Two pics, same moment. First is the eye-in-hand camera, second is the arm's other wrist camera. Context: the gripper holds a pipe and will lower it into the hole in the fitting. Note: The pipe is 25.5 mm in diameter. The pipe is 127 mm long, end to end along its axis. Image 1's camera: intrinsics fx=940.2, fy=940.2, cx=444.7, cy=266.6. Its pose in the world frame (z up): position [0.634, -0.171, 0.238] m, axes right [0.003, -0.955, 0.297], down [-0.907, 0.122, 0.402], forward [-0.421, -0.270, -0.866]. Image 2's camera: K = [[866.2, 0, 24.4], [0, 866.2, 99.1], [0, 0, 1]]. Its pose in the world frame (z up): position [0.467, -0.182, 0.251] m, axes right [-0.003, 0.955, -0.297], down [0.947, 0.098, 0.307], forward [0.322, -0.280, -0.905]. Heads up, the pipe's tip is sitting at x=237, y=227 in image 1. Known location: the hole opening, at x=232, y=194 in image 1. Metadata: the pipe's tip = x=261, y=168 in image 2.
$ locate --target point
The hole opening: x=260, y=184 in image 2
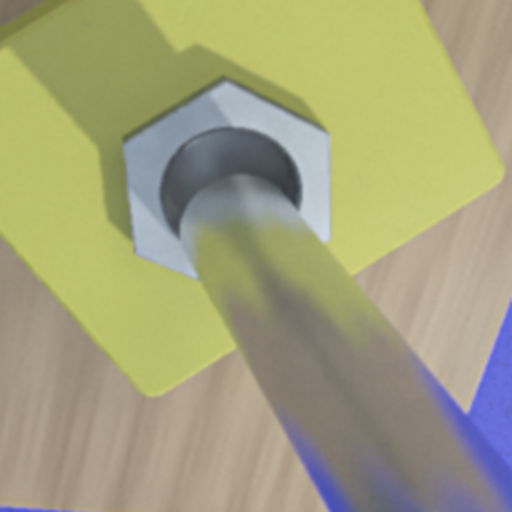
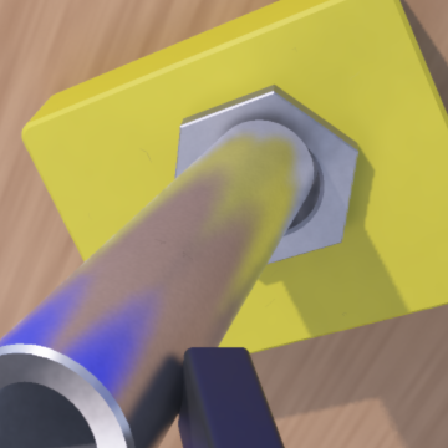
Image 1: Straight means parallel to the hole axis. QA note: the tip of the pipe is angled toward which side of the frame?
Left
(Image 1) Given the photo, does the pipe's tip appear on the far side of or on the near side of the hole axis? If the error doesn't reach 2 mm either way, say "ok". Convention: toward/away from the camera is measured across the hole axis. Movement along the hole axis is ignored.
Far side
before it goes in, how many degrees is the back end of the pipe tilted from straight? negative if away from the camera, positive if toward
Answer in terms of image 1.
-6.7°
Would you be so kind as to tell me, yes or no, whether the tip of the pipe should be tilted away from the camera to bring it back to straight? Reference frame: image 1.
Yes
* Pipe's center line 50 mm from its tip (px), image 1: x=316, y=343
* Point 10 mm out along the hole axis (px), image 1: x=237, y=210
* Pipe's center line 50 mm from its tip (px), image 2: x=207, y=235
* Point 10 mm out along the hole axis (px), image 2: x=258, y=200
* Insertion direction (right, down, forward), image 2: [0.30, -0.31, 0.90]
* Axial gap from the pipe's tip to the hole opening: 5 mm
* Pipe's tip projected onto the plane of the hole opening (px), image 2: x=262, y=162
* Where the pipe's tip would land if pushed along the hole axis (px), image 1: x=235, y=220
